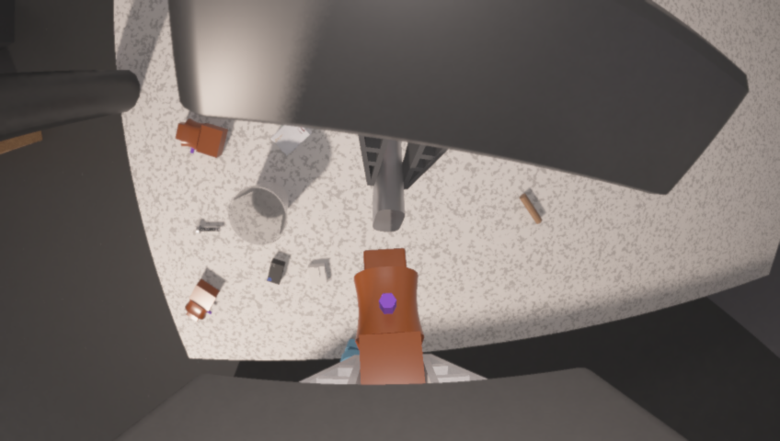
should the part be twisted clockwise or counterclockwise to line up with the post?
clockwise
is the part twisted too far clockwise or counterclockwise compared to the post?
counterclockwise
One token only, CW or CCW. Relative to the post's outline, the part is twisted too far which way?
CCW
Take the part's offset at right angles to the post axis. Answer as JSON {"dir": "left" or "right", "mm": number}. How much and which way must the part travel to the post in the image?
{"dir": "right", "mm": 1.7}
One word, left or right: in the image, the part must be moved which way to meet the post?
right
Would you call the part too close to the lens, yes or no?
No
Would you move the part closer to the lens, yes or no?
Yes
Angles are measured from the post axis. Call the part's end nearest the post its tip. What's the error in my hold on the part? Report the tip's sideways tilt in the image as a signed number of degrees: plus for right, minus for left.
-3°
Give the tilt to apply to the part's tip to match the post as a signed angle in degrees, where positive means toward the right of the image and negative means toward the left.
+3°
